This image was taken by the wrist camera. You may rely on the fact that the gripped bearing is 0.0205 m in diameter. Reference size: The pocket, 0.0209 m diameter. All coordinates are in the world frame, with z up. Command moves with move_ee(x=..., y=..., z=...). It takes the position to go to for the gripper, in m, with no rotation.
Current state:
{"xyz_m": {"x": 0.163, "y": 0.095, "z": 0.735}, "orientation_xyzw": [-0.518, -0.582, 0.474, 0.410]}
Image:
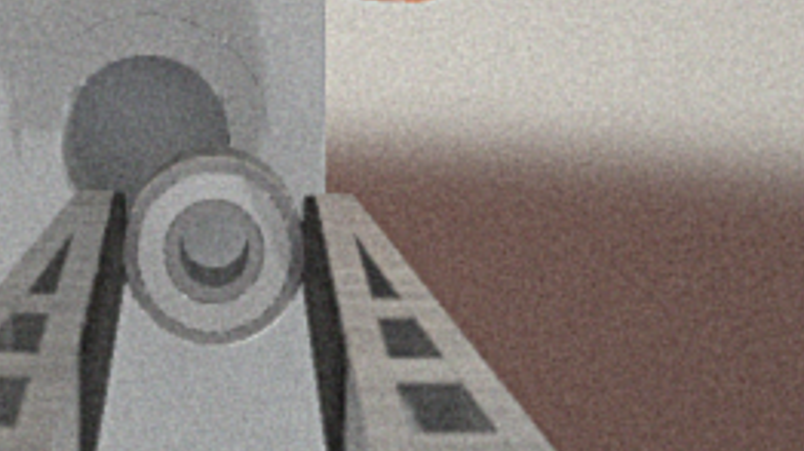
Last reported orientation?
[-0.518, -0.582, 0.474, 0.410]

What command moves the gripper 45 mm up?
move_ee(x=0.163, y=0.095, z=0.780)
